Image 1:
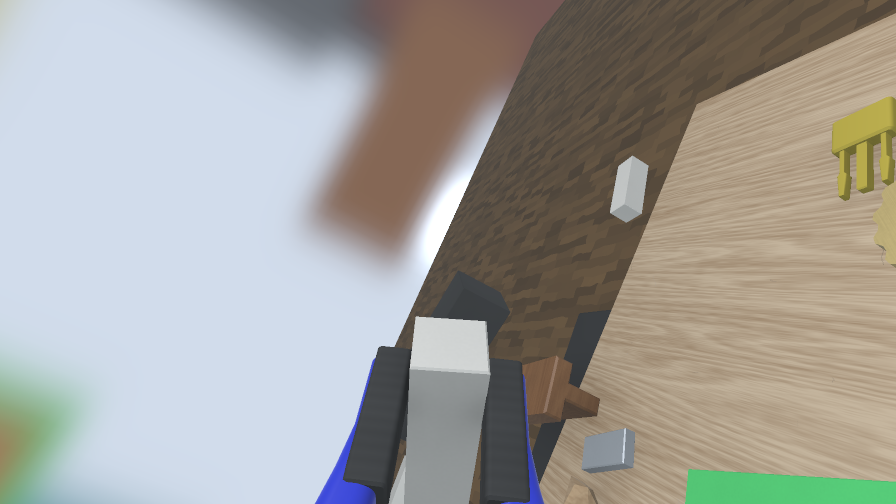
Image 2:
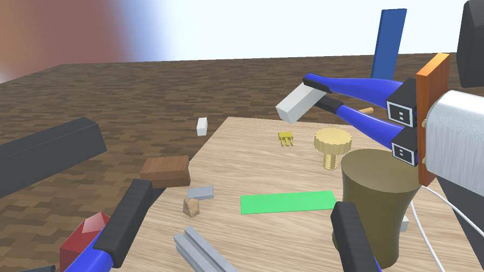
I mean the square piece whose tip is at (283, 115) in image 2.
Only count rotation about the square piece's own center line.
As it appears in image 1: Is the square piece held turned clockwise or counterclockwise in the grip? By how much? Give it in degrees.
3° counterclockwise
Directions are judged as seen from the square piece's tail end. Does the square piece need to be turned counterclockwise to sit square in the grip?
no
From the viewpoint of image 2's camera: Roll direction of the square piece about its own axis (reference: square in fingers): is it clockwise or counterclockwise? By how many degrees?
3° clockwise
